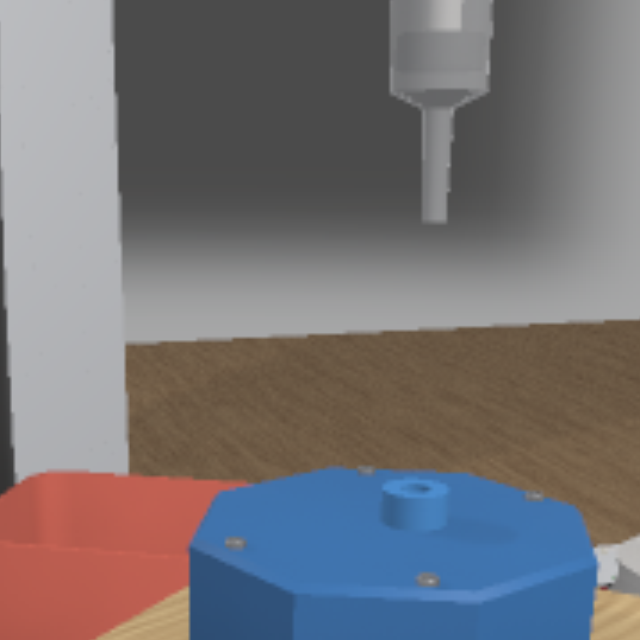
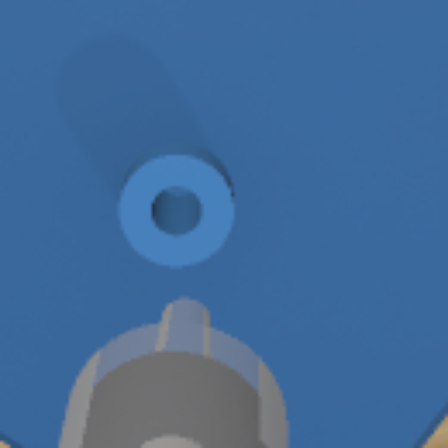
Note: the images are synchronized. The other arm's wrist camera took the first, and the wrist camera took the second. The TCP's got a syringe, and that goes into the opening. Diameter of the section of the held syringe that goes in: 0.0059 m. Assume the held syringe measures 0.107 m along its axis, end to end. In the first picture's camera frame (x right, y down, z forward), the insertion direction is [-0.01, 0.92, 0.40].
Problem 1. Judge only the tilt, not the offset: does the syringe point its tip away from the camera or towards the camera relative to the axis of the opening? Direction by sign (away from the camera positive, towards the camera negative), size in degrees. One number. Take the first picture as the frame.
-4

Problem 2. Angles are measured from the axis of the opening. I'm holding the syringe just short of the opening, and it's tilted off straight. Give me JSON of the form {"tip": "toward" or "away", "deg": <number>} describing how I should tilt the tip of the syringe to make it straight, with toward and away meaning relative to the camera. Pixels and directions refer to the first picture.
{"tip": "away", "deg": 4}

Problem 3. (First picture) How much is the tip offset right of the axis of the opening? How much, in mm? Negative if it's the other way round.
0.6

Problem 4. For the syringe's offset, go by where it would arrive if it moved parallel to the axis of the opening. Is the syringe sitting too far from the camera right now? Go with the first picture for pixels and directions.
No

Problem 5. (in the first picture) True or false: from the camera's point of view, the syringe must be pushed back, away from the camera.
True

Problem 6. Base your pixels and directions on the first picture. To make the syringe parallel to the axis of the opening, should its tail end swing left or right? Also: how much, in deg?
right, 1°
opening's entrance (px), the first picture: [415, 488]
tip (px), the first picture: [433, 221]
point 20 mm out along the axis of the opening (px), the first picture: [420, 397]
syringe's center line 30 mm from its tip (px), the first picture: [440, 56]
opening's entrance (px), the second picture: [176, 210]
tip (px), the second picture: [186, 321]
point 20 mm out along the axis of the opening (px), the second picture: [173, 254]
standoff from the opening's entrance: 56.2 mm
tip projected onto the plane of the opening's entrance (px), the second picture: [190, 183]
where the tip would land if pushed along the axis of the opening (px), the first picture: [418, 493]
